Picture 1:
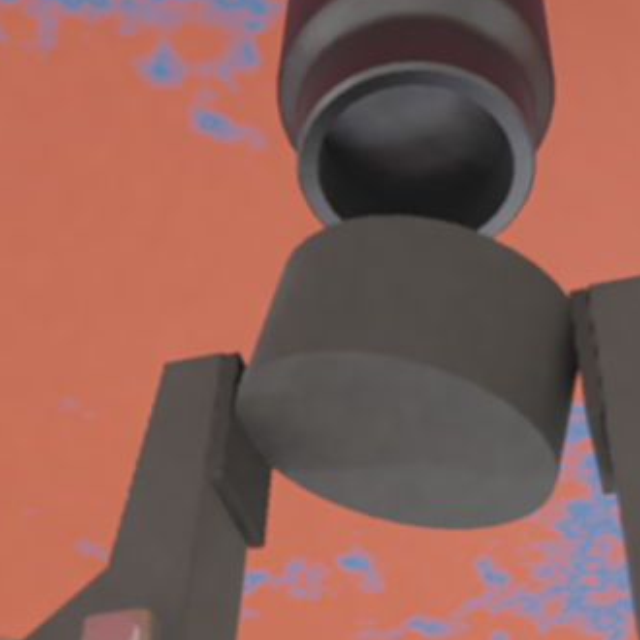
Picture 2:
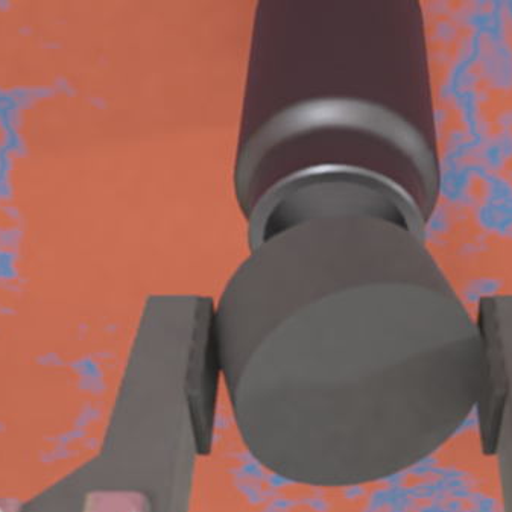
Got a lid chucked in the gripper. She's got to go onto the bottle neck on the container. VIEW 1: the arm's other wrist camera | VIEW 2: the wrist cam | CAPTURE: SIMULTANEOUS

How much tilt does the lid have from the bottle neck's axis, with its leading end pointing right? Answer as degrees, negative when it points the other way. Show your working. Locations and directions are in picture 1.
Leading end at (430, 319)
10 mm back along its center line: (410, 391)
If it were straight, that would be at (431, 382)
The difference has a component of 20.9 px left
At about 9.18 px/mm, that's 20.9 / 9.18 = 2.3 mm
Its rear end leans asin(2.3 / 10) = 13° that way, so its leading end points right
Final answer: 13

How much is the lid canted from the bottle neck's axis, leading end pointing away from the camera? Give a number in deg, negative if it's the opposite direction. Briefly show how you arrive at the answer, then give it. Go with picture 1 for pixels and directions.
Leading end at (430, 319)
10 mm back along its center line: (410, 391)
If it were straight, that would be at (431, 382)
The difference has a component of 12.0 px farther from the camera
At about 6.38 px/mm, that's 12.0 / 6.38 = 1.9 mm
Its rear end leans asin(1.9 / 10) = 11° that way, so its leading end points closer to the camera
Final answer: -11

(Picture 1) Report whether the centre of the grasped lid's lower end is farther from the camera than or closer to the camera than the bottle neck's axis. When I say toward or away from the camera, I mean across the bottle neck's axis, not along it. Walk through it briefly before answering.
Picture 1: leading end at (430, 319), bottle neck at (415, 171)
Picture 2: leading end at (330, 318), bottle neck at (336, 241)
Let g be the gap along the axis, d the offset away from picture 1's camera, and s the offset to the right in picture 1
s ≈ 1.6 mm
In picture 1 it looks 16.5 mm out along the axis: 0.59 g + 0.81 d - 0.01 s = 16.5
In picture 2 it looks 11.3 mm out along the axis: 0.64 g - 0.75 d - 0.17 s = 11.3
Solving: g = 22.6 mm, d = 3.9 mm
Final answer: Farther
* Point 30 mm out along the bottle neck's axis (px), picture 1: (416, 339)
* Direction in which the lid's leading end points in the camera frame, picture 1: [0.23, -0.83, 0.51]
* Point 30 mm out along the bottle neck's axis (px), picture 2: (335, 373)
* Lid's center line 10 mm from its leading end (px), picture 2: (348, 359)
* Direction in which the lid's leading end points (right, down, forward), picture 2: [-0.27, -0.61, 0.75]
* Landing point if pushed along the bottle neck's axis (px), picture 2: (332, 222)
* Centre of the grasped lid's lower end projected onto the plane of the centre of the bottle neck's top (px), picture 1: (428, 196)
